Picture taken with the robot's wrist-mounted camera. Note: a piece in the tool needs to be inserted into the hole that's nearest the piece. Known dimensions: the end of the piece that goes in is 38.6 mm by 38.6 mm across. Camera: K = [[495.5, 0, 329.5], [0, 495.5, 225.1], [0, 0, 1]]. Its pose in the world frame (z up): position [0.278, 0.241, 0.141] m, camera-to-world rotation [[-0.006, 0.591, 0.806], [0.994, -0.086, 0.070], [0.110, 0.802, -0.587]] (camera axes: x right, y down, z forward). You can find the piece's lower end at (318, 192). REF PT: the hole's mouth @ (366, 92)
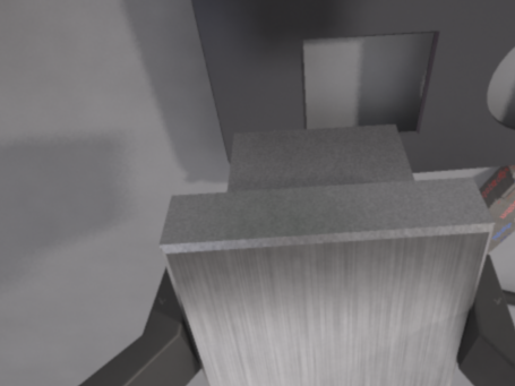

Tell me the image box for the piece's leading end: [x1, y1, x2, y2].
[234, 124, 395, 249]
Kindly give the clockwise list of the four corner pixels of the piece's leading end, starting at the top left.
(234, 133), (395, 124), (386, 240), (253, 249)
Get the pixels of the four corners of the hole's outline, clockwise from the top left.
(303, 42), (435, 34), (416, 132), (307, 140)
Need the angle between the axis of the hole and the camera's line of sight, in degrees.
40
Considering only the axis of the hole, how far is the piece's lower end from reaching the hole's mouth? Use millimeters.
42.2 mm
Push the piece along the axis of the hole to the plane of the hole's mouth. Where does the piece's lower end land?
(305, 90)
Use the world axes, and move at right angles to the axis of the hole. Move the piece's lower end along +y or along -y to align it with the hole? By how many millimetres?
19.5 mm +y
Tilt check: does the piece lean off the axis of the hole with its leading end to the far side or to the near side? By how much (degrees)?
12 degrees to the far side
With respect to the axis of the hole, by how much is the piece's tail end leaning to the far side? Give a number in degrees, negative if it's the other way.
-12
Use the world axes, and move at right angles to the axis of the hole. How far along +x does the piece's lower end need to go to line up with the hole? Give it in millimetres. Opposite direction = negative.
2.3
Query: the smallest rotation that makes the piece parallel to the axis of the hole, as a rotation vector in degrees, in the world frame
[-2, 12, 0]
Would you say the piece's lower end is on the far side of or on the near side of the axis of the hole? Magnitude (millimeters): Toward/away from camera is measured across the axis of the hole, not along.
5.4 mm to the near side
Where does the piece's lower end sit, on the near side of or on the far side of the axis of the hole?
near side
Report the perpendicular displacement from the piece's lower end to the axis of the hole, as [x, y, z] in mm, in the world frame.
[2.3, 19.5, 0.0]
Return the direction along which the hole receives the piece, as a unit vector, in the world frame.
[0.00, 0.00, -1.00]
